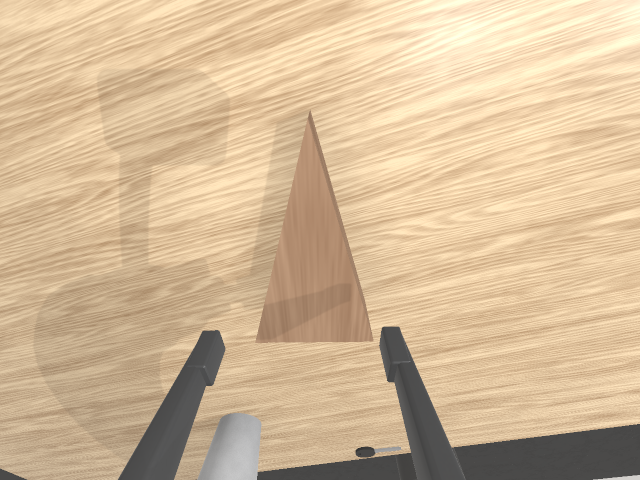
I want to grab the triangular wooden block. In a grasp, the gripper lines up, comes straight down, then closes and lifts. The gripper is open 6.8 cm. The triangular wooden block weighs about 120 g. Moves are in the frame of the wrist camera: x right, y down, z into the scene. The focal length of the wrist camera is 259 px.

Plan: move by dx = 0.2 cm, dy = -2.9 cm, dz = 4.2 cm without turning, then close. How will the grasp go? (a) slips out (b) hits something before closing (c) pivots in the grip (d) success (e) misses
d
